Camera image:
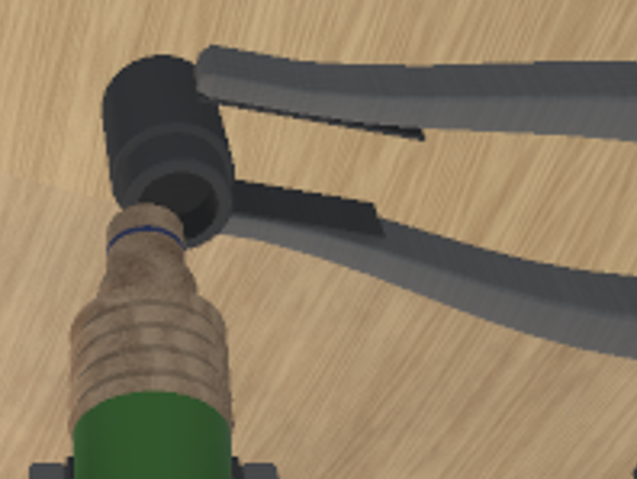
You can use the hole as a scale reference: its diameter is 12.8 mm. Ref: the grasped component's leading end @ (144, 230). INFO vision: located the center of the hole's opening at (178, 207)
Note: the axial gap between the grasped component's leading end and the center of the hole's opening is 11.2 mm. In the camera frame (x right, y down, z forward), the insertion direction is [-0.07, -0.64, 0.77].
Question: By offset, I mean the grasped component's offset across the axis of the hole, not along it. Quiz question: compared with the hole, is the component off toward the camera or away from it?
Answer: Toward it
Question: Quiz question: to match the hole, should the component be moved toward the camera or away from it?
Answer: Away from it
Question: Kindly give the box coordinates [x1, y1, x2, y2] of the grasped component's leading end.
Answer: [108, 204, 181, 256]
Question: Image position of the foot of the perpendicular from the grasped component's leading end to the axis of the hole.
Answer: (186, 248)
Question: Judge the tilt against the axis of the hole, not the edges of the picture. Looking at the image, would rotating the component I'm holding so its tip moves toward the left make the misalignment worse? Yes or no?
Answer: No
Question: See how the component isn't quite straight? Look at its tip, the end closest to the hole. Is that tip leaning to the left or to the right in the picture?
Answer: Right
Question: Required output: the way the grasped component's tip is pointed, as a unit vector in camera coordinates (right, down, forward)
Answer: [0.00, -0.77, 0.64]
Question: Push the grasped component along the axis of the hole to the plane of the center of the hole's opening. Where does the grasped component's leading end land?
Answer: (138, 190)
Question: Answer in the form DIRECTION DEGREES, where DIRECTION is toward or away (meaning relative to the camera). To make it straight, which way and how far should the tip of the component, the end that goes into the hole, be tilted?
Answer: away 10
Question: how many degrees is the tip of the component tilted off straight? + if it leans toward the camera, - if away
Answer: +10°
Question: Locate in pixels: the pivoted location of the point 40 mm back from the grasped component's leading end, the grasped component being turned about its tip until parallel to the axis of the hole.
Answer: (173, 410)
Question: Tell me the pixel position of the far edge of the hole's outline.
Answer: (183, 239)
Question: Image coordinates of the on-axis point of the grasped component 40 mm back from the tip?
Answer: (151, 447)
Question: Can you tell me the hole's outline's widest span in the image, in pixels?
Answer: 80 px
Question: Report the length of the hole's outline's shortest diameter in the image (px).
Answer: 66 px
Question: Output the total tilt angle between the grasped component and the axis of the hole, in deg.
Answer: 11°
